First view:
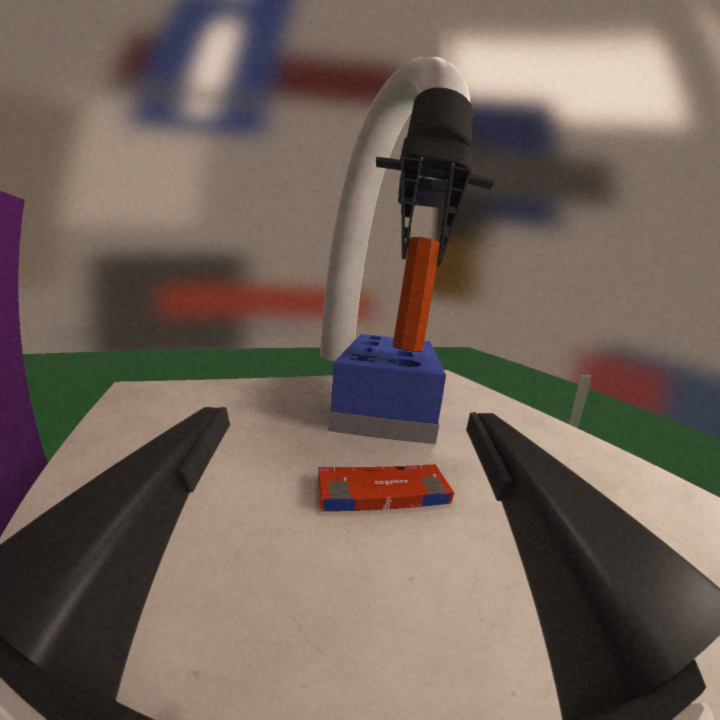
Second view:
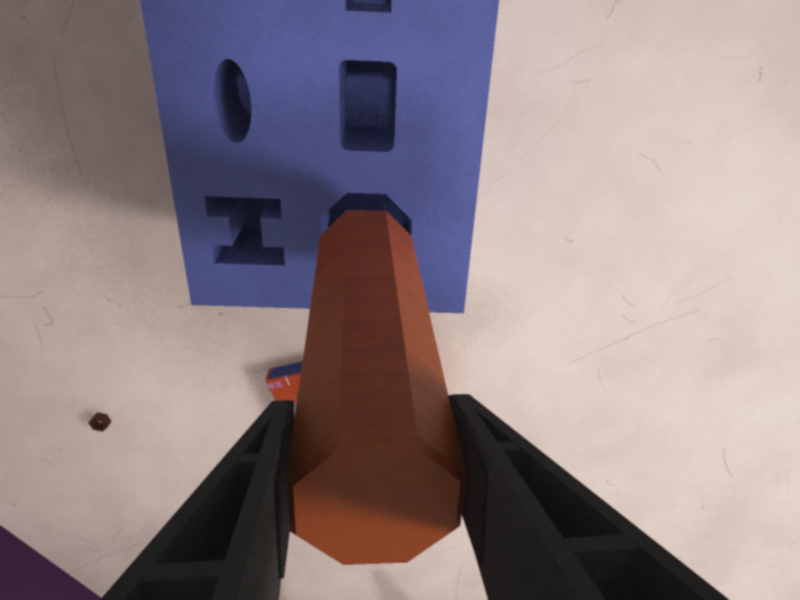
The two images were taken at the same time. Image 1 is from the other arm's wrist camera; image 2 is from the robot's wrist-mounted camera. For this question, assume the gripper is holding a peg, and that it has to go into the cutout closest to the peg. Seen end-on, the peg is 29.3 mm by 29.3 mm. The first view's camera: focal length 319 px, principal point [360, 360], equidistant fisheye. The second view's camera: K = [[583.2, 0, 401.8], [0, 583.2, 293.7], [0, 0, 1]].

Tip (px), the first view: [407, 349]
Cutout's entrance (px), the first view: [405, 362]
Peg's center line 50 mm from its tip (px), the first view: [415, 298]
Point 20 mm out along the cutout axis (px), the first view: [407, 342]
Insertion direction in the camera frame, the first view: [-0.08, 0.97, 0.23]
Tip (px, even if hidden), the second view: [365, 251]
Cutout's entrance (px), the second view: [366, 236]
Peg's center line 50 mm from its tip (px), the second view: [369, 330]
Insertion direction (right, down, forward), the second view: [-0.01, -0.51, 0.86]
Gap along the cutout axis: 13.6 mm
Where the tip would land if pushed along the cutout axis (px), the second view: [367, 234]
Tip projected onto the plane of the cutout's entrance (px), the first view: [405, 362]
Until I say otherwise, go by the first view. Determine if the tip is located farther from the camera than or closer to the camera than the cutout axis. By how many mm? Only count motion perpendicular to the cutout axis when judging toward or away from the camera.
Farther, 0.8 mm
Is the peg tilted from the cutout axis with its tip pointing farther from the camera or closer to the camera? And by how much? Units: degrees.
Closer, 3°
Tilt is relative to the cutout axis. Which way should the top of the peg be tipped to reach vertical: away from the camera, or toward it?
toward
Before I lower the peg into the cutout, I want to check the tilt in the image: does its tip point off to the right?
No
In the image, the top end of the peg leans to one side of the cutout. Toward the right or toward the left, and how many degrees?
Toward the right, 3°
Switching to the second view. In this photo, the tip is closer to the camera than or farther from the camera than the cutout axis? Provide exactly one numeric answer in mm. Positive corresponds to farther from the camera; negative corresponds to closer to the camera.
-0.8
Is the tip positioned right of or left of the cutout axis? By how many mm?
Right, 0.5 mm
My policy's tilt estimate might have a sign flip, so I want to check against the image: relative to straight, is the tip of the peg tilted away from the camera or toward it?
The tip is tilted away from the camera.
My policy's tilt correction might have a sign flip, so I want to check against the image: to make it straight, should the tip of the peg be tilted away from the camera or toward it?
The tip should be tilted toward the camera.
